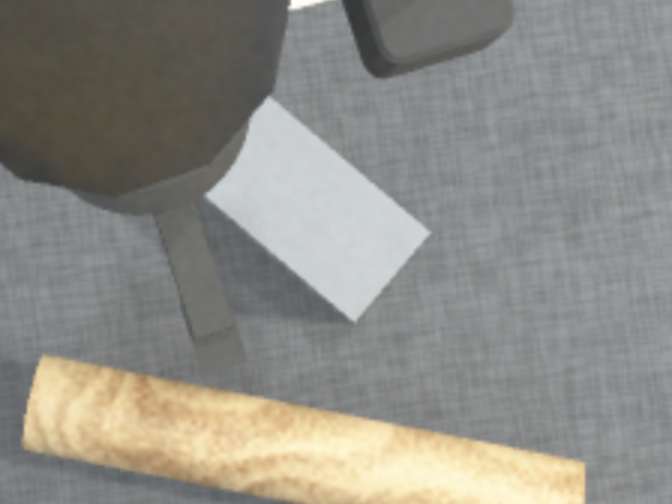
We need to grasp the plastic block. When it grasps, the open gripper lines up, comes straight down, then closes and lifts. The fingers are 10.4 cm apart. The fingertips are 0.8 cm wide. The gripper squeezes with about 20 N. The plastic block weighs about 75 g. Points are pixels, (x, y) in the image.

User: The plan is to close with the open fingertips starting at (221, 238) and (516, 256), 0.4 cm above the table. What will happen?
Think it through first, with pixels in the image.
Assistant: Way in: clear.
The fingers overlap it by 1.8 cm from their tips.
They meet a corner or a slope.
That's too steep for friction to hold.
Answer: It slips out as the fingers close.
